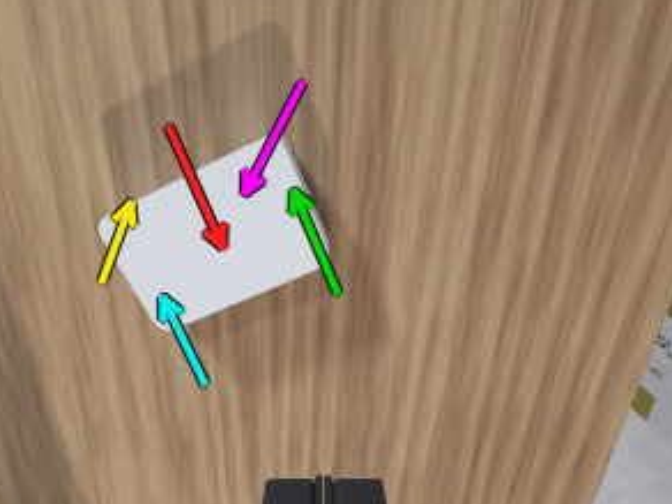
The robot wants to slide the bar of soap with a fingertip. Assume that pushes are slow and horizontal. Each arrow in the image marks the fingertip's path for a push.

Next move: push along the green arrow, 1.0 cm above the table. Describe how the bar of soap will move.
It slides, and turns counterclockwise by about 40° (seen from above).
